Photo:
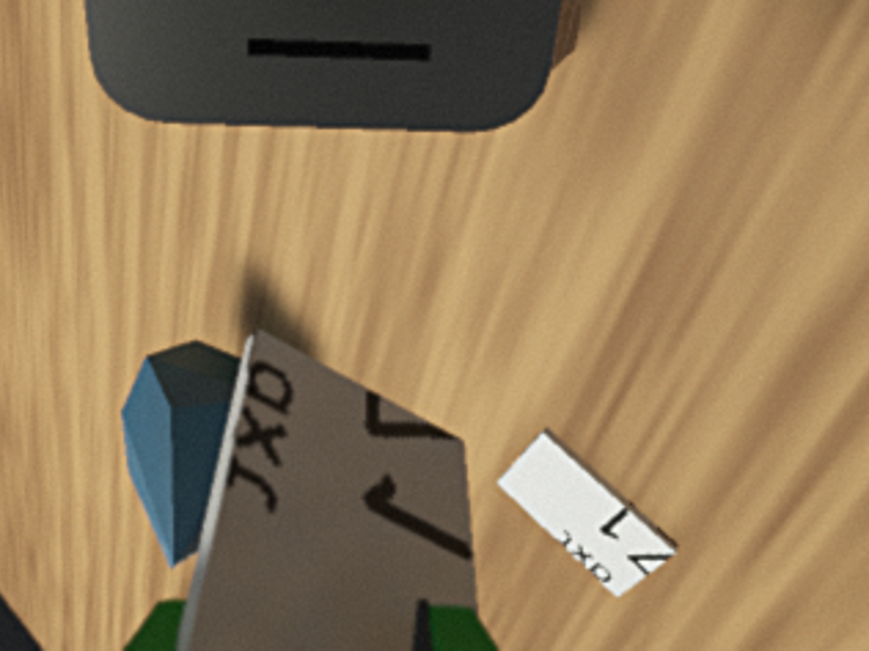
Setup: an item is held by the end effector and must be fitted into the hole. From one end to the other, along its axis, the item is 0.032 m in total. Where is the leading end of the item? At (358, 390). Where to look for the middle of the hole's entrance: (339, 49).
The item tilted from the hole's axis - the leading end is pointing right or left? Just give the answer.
right
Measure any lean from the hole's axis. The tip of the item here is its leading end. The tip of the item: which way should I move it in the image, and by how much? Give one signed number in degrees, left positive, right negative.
4°
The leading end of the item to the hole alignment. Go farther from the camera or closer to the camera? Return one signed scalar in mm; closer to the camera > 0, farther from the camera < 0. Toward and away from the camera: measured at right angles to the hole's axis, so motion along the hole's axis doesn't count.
17.0
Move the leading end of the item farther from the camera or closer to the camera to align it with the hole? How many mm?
closer, 17.0 mm
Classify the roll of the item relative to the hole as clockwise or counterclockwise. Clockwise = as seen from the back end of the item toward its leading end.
clockwise
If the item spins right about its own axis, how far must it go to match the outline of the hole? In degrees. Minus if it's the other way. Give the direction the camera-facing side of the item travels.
-31
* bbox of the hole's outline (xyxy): [247, 38, 432, 61]
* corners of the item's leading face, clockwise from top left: (258, 326), (464, 438), (452, 450), (246, 340)
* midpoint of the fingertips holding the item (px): (315, 625)
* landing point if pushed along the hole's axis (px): (354, 156)
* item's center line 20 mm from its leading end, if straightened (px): (361, 621)
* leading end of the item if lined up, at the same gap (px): (336, 250)
